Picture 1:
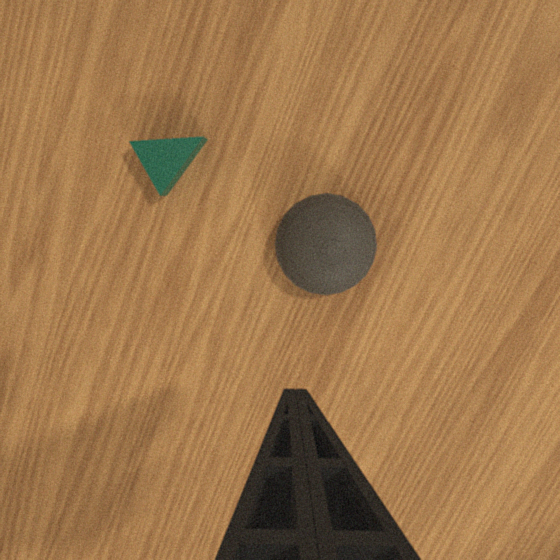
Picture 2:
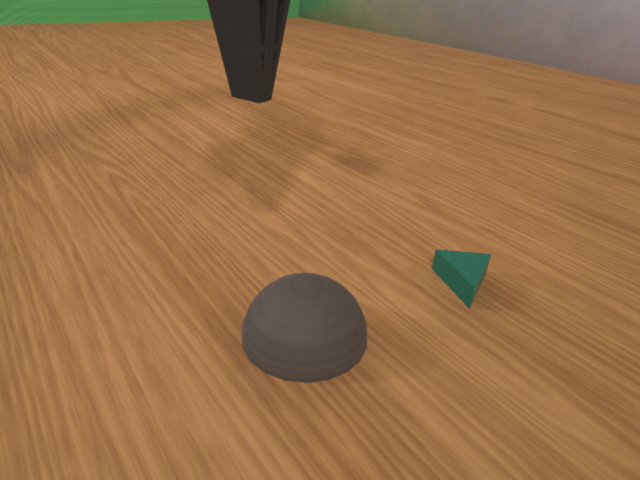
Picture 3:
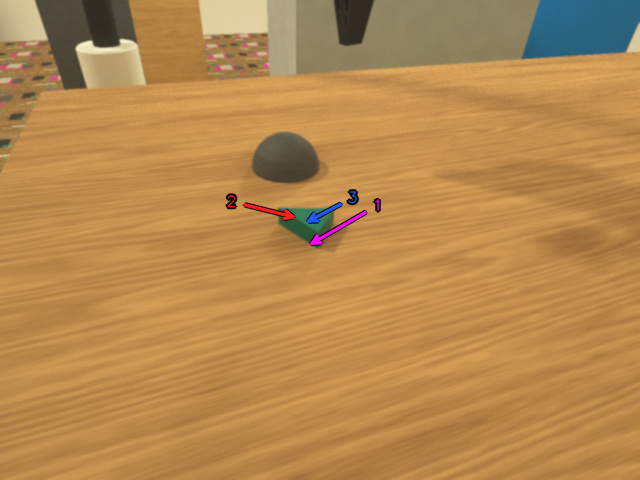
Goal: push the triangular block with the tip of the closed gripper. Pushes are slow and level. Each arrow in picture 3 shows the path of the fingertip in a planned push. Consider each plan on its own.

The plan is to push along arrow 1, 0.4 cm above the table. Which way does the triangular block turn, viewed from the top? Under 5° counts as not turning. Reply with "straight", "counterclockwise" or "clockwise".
clockwise

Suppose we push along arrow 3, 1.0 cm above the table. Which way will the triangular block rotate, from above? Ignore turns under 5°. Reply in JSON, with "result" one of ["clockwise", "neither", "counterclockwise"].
{"result": "clockwise"}
